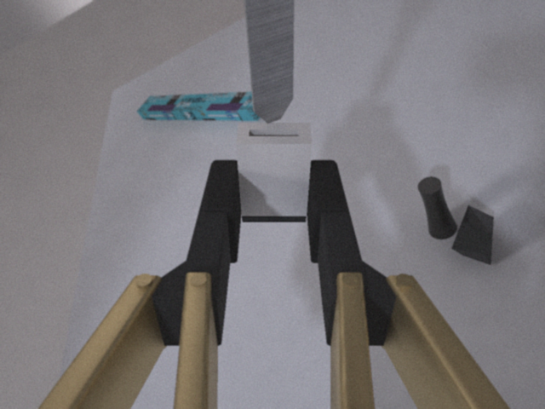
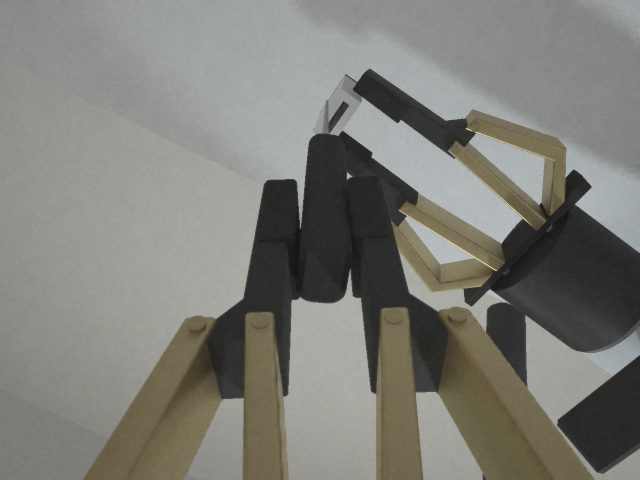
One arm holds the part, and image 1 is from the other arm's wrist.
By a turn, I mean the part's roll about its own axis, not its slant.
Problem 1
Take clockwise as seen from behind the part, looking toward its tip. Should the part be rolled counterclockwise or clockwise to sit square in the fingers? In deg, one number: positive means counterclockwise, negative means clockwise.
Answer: 8.3

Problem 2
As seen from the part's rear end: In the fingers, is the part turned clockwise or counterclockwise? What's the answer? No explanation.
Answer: Clockwise

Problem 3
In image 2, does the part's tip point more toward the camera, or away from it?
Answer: Away

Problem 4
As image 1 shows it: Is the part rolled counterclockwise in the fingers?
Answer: No
